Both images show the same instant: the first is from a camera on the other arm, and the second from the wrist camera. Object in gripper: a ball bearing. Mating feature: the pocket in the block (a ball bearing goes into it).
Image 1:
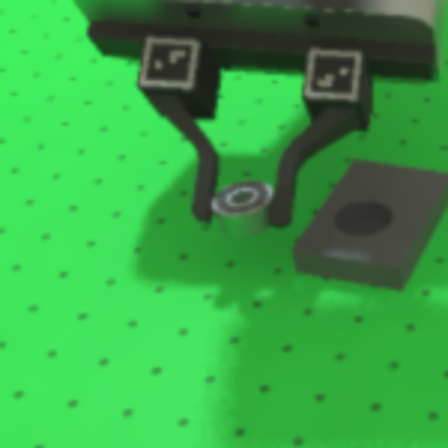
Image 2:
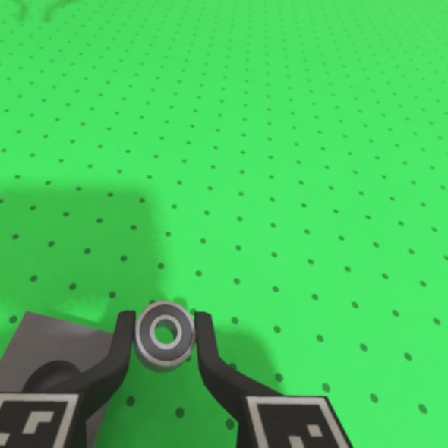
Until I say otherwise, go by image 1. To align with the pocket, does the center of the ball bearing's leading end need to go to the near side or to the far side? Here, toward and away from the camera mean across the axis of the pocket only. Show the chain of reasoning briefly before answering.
Image 1: leading end at (249, 218), pocket at (363, 218)
Image 2: leading end at (162, 339), pocket at (52, 395)
Let g be the gap along the axis, d the offset away from image 1's camera, and s the offset to the right in image 1
s ≈ -33.4 mm
In image 1 it looks 3.6 mm out along the axis: 0.81 g + 0.59 d + 0.04 s = 3.6
In image 2 it looks -15.0 mm out along the axis: 0.27 g - 0.76 d + 0.6 s = -15.0
Solving: g = 8.7 mm, d = -3.5 mm
Answer: far side
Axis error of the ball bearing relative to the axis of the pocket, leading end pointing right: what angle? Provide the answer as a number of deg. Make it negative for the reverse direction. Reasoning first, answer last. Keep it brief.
Leading end at (249, 218)
10 mm back along its center line: (239, 190)
If it were straight, that would be at (242, 190)
The difference has a component of 2.9 px left
At about 3.59 px/mm, that's 2.9 / 3.59 = 0.8 mm
Its back end leans asin(0.8 / 10) = 5° that way, so its leading end points right
Answer: 5
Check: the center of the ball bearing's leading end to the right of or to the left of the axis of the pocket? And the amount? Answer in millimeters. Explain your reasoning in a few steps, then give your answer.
Leading end at (249, 218), pocket at (363, 218)
Gap along the axis ≈ 8.8 mm
Pushed straight in, it lands at (255, 242)
Its miss has a component of 110.9 px left
Scale that way ≈ 3.32 px/mm
Offset = 110.9 / 3.32 = 33.4 mm
Answer: 33.4 mm left
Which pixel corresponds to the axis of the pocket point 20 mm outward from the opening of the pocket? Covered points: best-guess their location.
(356, 164)
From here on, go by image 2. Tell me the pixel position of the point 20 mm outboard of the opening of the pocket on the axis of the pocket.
(36, 380)
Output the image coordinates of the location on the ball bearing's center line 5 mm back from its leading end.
(164, 334)
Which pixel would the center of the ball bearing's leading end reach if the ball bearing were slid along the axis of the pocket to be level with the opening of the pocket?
(160, 347)
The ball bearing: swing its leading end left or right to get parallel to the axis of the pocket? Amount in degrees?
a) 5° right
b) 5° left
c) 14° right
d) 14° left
a
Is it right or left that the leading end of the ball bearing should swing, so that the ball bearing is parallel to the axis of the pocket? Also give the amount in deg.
5° right
